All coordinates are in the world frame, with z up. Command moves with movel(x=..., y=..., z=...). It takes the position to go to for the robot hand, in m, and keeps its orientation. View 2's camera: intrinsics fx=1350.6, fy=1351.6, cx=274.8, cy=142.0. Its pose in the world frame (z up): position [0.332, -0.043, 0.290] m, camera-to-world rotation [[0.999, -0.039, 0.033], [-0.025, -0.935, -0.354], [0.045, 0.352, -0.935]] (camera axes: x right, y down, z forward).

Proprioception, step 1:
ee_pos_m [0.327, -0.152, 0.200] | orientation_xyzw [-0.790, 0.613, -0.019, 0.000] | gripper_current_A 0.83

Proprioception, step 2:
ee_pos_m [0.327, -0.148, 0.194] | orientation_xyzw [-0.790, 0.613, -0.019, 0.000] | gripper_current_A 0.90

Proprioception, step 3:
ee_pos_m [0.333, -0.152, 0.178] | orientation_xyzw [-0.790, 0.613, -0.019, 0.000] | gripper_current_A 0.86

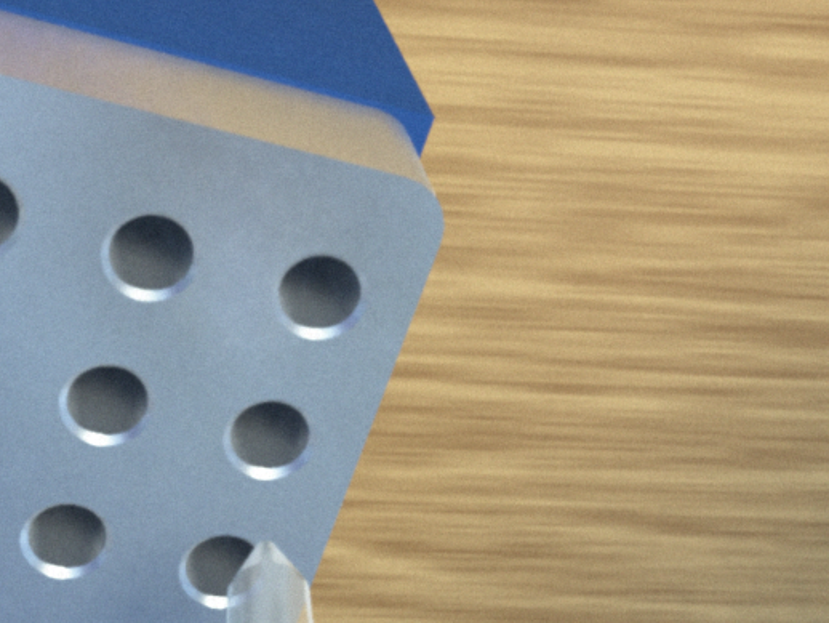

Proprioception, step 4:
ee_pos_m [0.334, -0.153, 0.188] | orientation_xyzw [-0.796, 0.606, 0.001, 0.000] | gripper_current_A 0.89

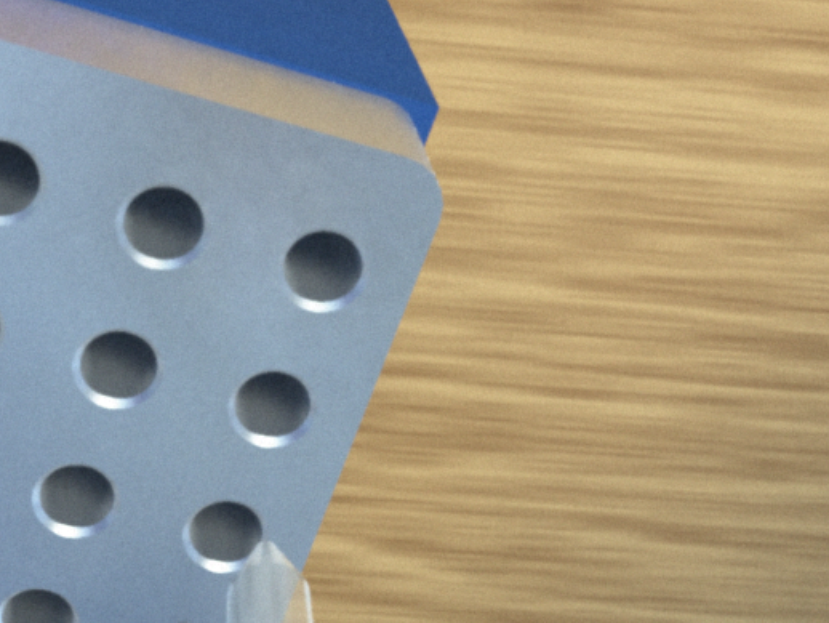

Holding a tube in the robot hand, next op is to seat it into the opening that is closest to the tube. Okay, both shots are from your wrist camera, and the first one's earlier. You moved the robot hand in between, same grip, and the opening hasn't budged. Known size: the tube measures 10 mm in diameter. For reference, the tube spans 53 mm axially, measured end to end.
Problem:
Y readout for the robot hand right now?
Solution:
-0.153

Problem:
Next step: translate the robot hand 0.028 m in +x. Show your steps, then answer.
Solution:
Now at [0.334, -0.153, 0.188]
Move by [0.028, 0.000, 0.000]
x: 0.334 + 0.028 = 0.362
y: -0.153 + 0.000 = -0.153
z: 0.188 + 0.000 = 0.188
Answer: movel(x=0.362, y=-0.153, z=0.188)
